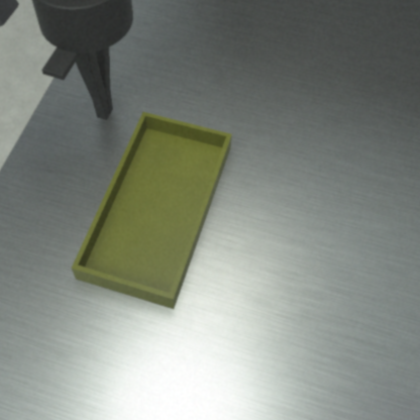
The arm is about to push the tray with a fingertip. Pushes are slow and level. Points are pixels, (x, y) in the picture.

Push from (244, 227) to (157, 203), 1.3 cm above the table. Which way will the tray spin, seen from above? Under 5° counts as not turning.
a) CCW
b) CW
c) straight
c
